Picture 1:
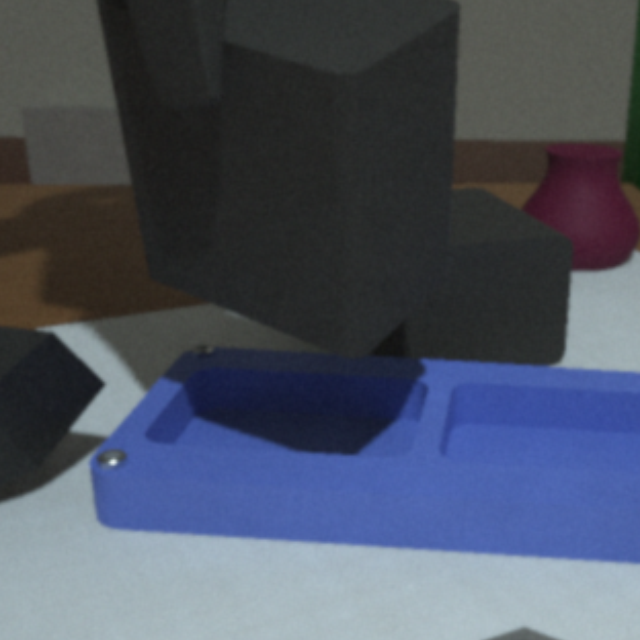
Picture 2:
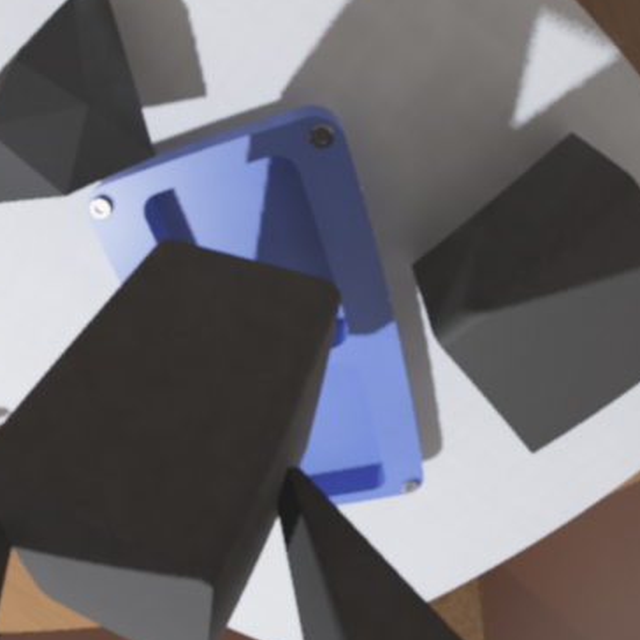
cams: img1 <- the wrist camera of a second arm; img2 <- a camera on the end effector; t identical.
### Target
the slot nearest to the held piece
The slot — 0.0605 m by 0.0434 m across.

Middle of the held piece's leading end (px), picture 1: (301, 271)
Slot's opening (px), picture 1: (294, 408)
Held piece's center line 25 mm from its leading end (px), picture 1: (294, 172)
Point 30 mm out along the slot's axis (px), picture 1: (290, 289)
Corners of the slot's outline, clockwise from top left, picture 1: (198, 366), (430, 380), (409, 459), (136, 442)
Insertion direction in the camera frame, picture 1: [-0.04, 0.91, 0.41]
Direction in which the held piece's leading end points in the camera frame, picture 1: [-0.06, 0.75, 0.66]
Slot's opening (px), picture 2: (250, 274)
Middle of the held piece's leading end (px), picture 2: (239, 358)
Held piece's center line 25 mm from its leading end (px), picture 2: (192, 440)
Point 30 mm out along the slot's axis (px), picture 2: (238, 337)
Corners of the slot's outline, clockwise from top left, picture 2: (136, 199), (291, 150), (352, 344), (215, 373)
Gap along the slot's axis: 34.4 mm
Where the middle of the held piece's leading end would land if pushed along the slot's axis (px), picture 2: (252, 283)
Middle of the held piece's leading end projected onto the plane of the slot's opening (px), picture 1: (306, 410)
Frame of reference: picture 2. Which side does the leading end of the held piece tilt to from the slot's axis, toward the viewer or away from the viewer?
Toward
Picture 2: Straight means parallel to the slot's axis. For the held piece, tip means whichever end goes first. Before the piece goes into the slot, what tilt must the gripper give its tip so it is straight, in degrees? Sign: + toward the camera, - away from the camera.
-10°
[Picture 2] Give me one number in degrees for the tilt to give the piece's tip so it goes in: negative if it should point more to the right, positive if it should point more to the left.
+14°
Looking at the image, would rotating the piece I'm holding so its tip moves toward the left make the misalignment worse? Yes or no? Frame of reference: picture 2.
No
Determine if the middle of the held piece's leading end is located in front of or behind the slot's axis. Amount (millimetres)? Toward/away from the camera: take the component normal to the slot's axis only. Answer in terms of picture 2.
Behind, 2.6 mm
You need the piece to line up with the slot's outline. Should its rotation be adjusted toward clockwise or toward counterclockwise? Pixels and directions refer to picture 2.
It should be adjusted toward counterclockwise.
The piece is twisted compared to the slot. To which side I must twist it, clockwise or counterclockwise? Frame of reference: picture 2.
Counterclockwise
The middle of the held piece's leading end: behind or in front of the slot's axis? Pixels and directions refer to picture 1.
In front
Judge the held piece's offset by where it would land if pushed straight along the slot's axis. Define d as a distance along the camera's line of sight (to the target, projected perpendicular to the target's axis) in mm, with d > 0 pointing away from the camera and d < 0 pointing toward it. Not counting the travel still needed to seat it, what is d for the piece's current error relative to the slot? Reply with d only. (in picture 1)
-1.0
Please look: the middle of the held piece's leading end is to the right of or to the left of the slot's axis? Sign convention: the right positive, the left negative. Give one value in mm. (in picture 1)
+2.6
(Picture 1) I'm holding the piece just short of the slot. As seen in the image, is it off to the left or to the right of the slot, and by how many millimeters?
To the right, 2.6 mm
